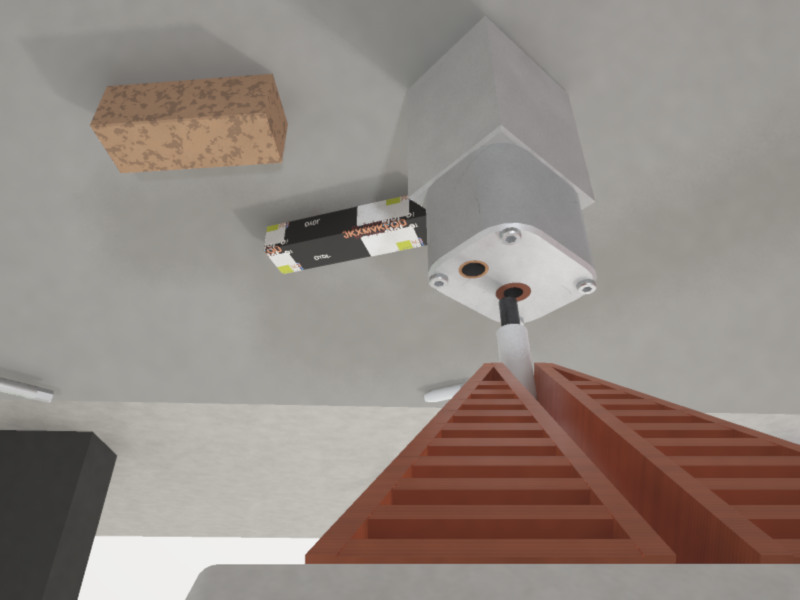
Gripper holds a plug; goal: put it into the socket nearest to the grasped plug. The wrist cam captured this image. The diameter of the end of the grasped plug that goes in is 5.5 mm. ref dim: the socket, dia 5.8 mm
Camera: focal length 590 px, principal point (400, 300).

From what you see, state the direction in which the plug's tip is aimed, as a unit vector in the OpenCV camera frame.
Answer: [-0.01, -0.83, 0.56]
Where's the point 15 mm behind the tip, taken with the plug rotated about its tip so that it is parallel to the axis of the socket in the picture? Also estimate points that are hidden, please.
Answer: (512, 344)
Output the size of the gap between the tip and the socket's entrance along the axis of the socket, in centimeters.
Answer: 0.16
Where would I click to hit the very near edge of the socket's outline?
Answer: (512, 287)
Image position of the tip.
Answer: (507, 299)
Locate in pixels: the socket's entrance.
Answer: (513, 292)
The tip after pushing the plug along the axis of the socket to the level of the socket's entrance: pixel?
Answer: (506, 295)
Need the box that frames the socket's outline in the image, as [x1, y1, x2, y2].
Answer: [503, 287, 523, 298]
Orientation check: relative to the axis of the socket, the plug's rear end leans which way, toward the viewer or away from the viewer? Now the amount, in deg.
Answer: 0°
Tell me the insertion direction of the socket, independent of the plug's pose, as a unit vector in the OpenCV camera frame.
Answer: [0.00, -0.83, 0.56]
